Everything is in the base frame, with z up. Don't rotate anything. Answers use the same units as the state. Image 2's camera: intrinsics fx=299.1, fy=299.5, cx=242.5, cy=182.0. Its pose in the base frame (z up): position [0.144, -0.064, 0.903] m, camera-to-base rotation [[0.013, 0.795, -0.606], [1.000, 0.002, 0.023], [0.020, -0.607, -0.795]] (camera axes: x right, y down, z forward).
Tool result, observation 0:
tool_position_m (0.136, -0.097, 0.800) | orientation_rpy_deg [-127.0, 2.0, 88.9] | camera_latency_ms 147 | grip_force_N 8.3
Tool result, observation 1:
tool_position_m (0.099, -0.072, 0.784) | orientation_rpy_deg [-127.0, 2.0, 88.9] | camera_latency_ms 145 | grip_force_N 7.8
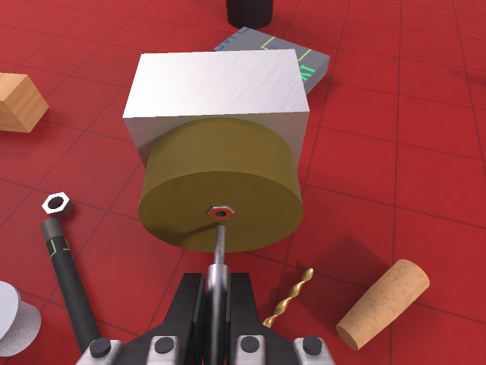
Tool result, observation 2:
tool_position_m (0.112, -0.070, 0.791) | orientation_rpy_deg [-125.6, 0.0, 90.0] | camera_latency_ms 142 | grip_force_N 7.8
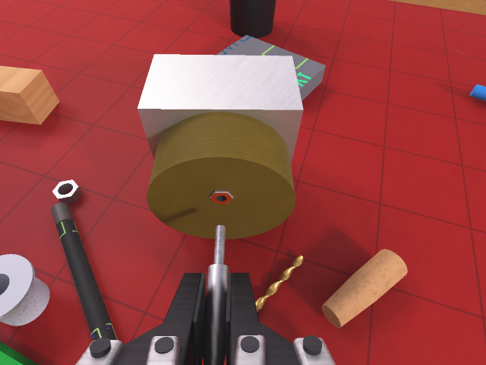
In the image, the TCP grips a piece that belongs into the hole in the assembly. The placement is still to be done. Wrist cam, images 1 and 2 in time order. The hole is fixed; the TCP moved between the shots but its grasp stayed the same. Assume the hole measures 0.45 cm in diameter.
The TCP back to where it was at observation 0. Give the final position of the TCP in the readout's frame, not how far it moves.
(0.136, -0.097, 0.800)

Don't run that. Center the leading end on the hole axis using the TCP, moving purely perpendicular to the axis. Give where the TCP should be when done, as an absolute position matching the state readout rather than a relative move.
(0.112, -0.070, 0.794)

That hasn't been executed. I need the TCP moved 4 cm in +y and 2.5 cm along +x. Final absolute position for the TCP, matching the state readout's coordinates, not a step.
(0.137, -0.030, 0.791)

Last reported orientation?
[-125.6, 0.0, 90.0]
